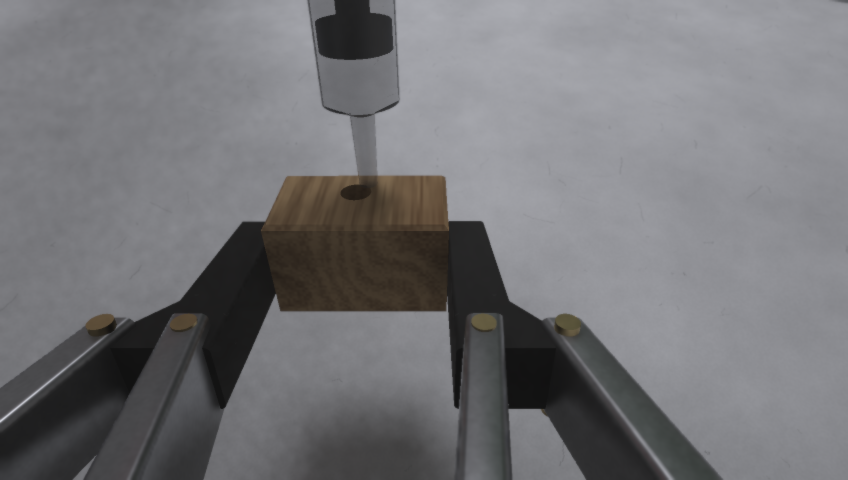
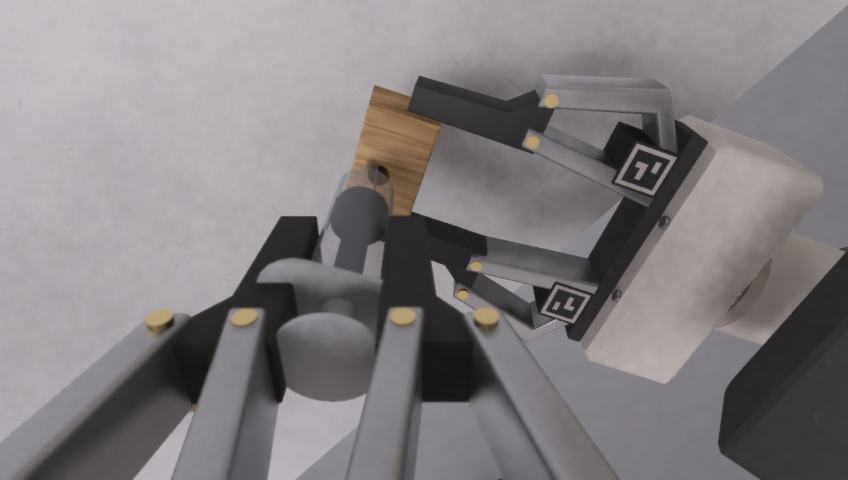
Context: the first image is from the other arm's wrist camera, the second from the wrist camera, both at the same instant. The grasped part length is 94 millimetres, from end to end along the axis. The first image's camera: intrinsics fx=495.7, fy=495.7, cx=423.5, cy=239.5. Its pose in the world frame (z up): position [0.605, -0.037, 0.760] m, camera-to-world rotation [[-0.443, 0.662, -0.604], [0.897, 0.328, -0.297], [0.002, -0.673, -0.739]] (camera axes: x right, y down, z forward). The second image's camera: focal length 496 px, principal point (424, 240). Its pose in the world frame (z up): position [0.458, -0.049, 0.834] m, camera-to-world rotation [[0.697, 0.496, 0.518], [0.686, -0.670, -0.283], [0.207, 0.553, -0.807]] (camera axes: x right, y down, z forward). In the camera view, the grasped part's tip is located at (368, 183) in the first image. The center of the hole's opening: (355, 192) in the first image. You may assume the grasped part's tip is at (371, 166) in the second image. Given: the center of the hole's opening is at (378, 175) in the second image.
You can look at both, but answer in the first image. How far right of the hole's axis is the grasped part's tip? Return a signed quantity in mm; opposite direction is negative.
3
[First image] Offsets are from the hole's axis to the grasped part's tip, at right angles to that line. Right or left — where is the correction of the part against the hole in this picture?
Left
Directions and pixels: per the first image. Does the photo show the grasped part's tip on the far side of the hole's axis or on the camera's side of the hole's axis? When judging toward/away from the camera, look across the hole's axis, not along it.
Far side
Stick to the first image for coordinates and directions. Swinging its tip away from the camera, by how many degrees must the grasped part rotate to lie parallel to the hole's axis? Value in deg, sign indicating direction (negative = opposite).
1
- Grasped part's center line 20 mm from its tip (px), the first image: (361, 109)
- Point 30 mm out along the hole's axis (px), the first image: (344, 75)
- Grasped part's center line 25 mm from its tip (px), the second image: (364, 198)
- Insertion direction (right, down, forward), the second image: [-0.01, -0.52, 0.86]
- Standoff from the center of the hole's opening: 1 mm
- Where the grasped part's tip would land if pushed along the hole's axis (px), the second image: (371, 165)
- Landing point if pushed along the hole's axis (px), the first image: (368, 185)
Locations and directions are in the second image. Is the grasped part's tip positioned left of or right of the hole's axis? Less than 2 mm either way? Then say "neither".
Left
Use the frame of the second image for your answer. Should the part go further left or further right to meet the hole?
right
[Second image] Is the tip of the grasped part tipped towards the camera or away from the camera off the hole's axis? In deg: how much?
1° towards
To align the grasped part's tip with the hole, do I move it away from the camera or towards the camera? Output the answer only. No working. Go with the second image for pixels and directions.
Away
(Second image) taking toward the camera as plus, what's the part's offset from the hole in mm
+3 mm
